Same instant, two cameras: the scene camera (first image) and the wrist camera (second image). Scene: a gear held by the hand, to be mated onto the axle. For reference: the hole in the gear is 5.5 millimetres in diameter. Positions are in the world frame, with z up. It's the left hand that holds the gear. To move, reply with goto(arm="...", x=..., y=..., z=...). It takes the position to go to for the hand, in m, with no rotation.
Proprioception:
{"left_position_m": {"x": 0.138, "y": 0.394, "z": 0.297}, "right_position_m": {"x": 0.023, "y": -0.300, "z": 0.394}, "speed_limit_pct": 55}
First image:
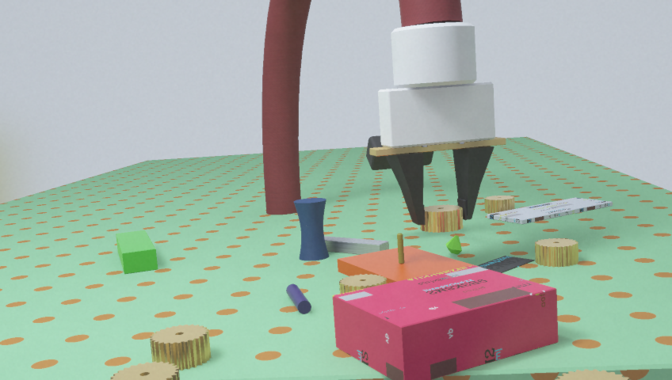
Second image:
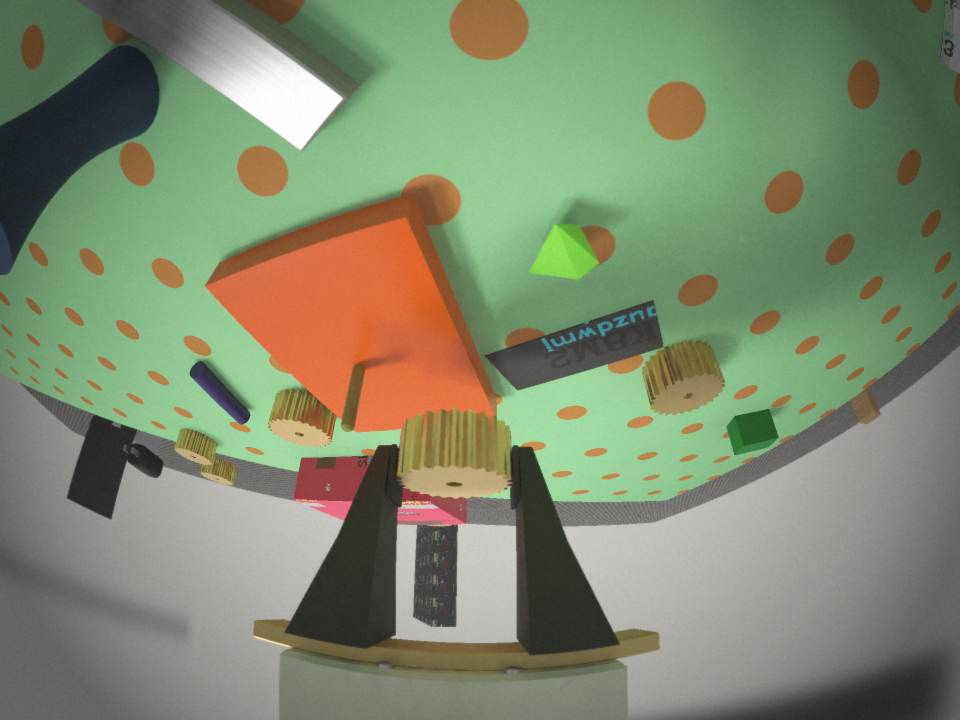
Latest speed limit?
55%

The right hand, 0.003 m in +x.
goto(arm="right", x=0.026, y=-0.300, z=0.394)
